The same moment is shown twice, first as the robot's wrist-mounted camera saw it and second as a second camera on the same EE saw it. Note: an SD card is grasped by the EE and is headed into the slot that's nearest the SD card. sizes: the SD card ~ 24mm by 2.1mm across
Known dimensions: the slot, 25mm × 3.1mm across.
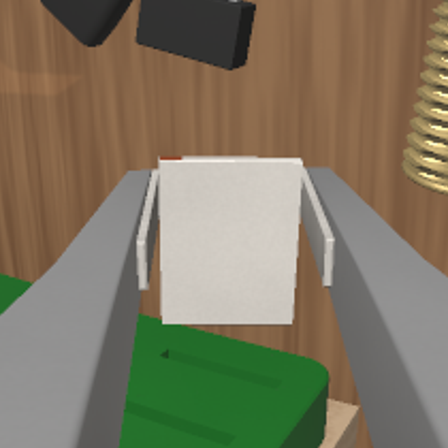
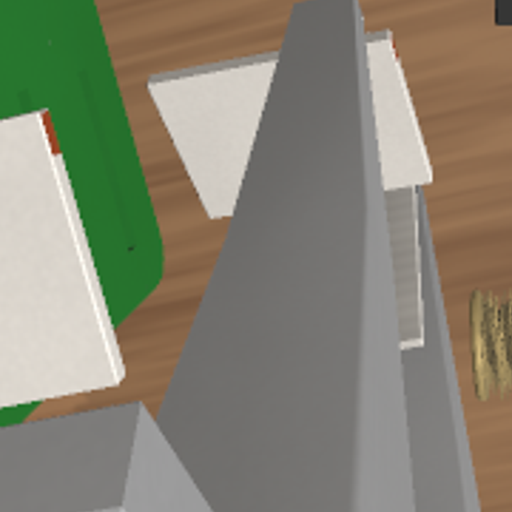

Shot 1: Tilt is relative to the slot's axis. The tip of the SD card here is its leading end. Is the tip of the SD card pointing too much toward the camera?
No

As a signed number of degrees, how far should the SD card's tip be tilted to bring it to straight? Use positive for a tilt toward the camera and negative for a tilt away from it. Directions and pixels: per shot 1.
+3°

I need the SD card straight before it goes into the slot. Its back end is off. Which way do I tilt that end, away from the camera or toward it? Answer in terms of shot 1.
Away from the camera.

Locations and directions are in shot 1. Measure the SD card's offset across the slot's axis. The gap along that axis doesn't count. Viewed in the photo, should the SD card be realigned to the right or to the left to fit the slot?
Left

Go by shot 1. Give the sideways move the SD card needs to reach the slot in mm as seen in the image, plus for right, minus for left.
-1.5 mm

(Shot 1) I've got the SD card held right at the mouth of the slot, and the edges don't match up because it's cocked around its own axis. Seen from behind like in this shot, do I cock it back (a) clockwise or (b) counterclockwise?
a

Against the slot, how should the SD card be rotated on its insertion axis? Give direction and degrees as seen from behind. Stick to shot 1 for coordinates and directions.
Clockwise 29°

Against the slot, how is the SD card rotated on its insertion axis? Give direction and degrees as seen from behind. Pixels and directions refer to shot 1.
Anticlockwise 29°
